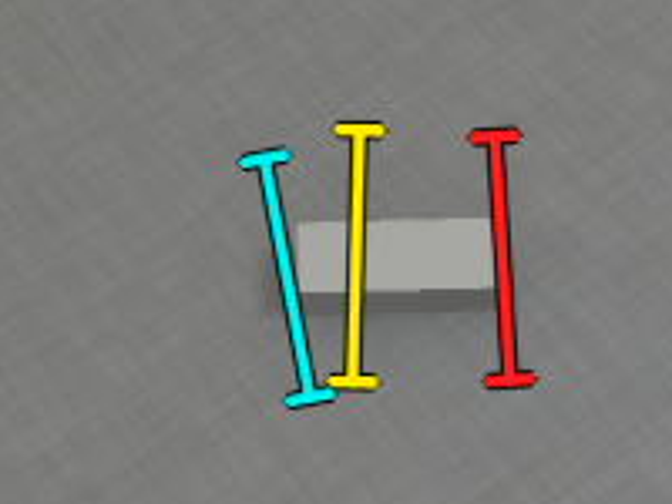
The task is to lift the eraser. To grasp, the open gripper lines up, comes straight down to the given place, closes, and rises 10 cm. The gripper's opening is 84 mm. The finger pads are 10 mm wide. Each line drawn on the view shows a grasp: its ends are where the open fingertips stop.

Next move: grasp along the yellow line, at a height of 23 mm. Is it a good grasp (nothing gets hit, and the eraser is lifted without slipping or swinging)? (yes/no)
no
